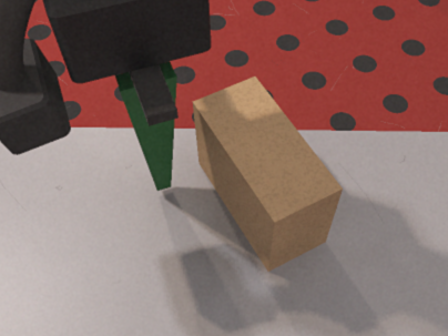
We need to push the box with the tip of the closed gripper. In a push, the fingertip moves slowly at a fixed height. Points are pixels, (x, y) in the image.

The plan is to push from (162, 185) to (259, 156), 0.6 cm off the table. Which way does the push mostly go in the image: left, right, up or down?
right

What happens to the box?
It slides, and turns clockwise by about 45° (seen from above).
